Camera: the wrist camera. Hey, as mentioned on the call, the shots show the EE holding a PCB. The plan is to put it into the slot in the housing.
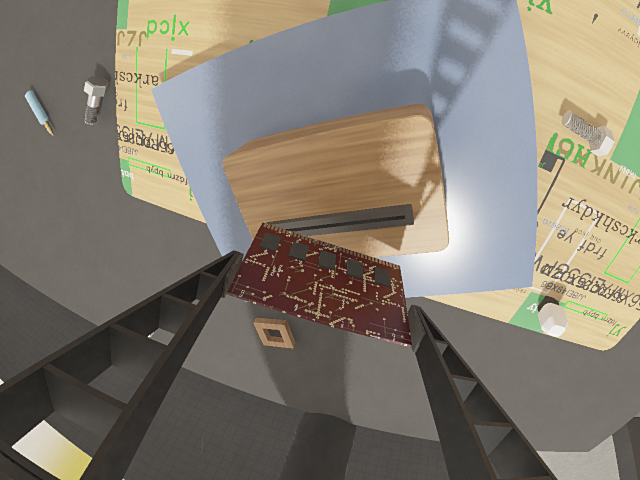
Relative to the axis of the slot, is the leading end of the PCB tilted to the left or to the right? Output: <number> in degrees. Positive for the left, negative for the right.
+9
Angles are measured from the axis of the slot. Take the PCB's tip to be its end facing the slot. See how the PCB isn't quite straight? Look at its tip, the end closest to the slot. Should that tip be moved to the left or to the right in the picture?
Right
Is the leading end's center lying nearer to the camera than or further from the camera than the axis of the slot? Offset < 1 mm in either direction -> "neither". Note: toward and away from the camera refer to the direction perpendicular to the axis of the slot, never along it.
Further
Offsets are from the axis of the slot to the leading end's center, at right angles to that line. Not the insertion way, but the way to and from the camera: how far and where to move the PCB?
5 mm closer to the camera
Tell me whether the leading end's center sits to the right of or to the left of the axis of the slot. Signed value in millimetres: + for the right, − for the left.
+4
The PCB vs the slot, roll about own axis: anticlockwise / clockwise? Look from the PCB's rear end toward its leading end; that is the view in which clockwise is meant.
Clockwise
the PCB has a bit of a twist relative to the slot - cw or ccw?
cw
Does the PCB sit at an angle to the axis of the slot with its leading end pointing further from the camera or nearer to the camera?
Further
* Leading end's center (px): (332, 245)
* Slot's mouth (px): (333, 225)
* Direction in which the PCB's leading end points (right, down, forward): [0.10, -0.50, 0.86]
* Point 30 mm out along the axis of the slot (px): (318, 258)
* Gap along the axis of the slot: 10 mm
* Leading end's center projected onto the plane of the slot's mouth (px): (336, 235)
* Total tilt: 11°
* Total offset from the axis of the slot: 6 mm
